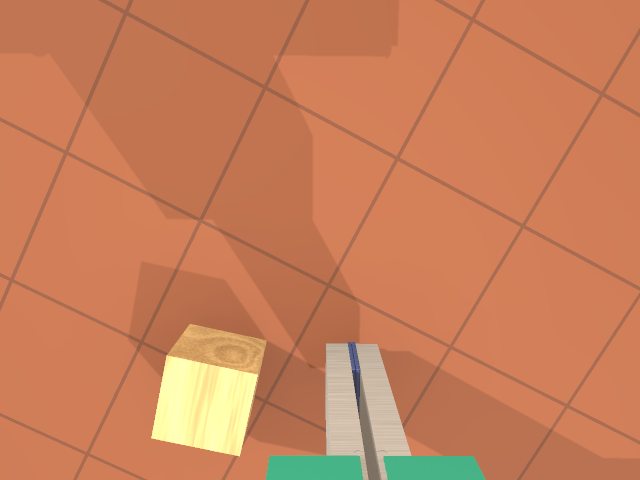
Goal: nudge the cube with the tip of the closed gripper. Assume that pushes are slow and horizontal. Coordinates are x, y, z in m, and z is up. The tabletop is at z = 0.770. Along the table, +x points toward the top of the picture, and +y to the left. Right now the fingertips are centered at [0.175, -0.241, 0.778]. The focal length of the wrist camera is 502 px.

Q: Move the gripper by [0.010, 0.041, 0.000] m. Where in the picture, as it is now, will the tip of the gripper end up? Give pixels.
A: [208, 340]

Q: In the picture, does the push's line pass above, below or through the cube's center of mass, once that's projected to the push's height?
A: Above it

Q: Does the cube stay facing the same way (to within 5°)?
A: No
